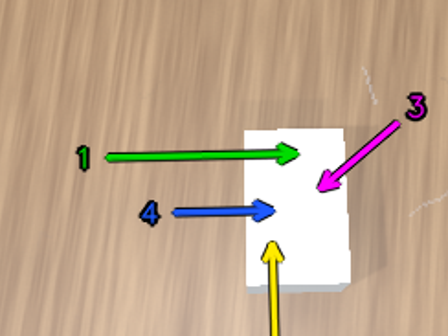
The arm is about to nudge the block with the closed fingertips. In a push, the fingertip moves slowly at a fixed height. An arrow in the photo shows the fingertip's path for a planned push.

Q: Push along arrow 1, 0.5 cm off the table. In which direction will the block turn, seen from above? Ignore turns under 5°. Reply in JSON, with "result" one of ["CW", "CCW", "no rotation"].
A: {"result": "CW"}
